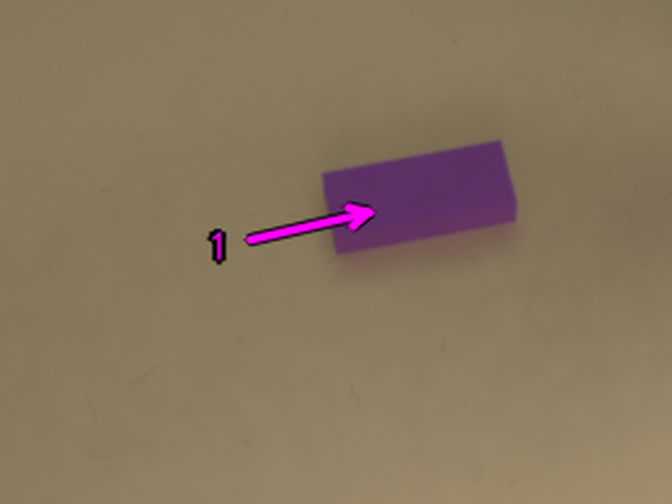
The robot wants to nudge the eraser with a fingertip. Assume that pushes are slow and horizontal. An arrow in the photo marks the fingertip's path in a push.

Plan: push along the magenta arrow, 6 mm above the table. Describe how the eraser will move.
It slides along with almost no turn.
